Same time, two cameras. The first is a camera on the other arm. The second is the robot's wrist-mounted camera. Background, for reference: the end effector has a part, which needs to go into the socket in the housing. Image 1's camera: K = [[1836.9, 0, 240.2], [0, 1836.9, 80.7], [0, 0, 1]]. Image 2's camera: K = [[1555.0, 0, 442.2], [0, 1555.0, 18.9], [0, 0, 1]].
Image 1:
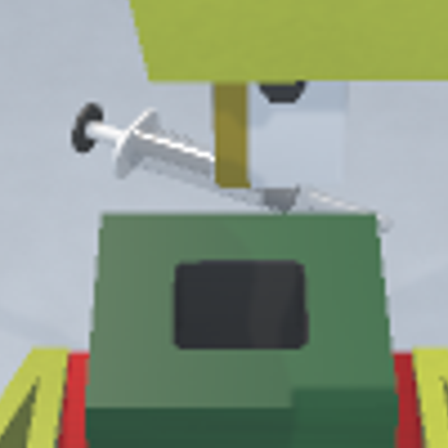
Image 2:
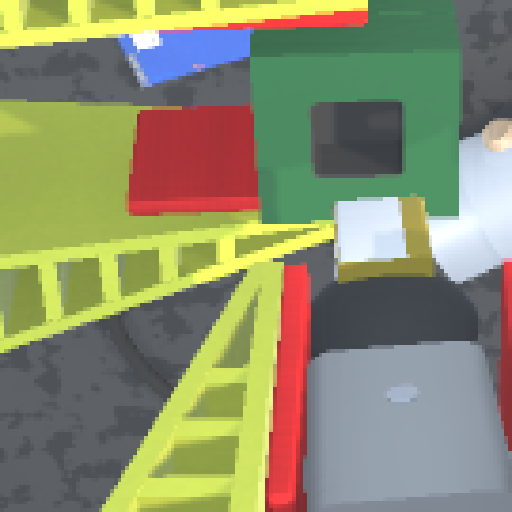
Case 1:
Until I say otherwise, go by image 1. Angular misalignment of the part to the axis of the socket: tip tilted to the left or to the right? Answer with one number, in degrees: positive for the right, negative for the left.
+1
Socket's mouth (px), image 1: (240, 303)
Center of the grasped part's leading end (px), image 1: (277, 152)
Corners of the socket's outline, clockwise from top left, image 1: (176, 262), (302, 261), (308, 347), (173, 348)
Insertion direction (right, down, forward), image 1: [0.00, 0.83, 0.56]
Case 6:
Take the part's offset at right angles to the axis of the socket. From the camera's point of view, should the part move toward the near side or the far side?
Toward the near side.
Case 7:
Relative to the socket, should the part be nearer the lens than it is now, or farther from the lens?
Nearer
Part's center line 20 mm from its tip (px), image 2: (398, 395)
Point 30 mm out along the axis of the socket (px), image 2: (366, 370)
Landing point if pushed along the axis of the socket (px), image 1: (275, 287)
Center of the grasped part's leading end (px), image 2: (378, 233)
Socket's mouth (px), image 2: (357, 140)
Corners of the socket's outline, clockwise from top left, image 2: (310, 104), (402, 101), (403, 175), (314, 178)
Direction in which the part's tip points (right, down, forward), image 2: [-0.11, -0.50, 0.86]
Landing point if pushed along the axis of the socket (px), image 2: (374, 159)
